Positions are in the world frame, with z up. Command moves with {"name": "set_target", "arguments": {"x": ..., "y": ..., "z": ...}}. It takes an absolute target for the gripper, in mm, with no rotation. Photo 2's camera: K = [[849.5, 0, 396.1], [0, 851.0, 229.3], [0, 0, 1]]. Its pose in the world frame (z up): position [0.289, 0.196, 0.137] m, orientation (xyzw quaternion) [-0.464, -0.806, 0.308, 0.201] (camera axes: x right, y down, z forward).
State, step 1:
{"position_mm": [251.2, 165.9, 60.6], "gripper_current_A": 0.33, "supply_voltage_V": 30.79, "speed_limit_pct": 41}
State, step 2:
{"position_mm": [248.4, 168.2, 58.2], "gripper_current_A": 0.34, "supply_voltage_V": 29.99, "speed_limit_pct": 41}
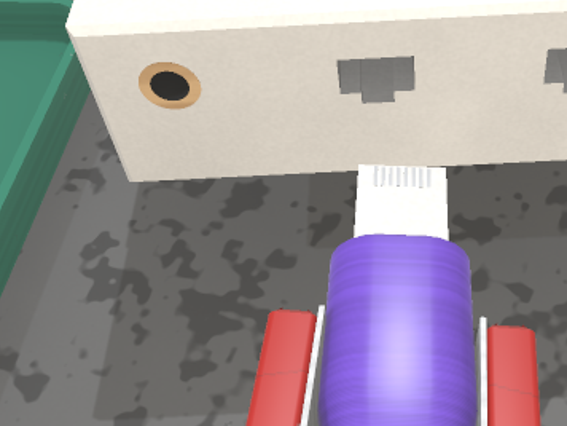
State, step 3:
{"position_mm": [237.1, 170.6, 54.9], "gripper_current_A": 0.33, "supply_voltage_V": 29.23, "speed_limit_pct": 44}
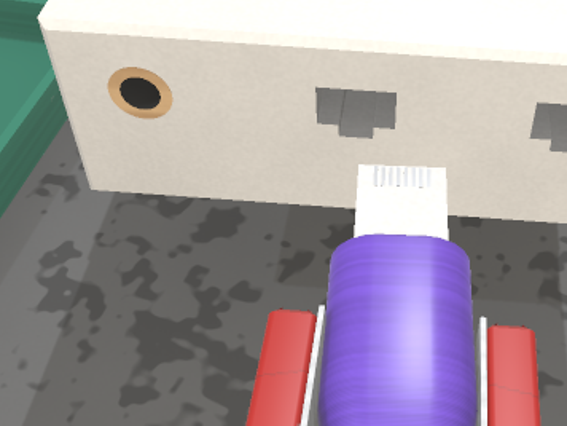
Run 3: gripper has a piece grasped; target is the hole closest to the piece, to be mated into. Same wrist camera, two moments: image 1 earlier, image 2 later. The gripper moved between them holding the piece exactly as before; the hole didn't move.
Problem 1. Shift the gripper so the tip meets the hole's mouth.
{"name": "set_target", "arguments": {"x": 226.8, "y": 157.2, "z": 54.9}}

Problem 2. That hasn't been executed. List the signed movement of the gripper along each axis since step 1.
[-14.1, 4.7, -5.7]
